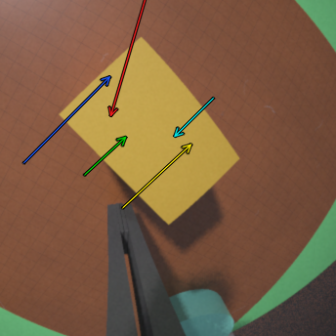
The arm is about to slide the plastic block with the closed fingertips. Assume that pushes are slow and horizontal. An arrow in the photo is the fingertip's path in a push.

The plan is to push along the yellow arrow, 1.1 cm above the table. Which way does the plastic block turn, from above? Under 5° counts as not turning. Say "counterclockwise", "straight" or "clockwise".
counterclockwise
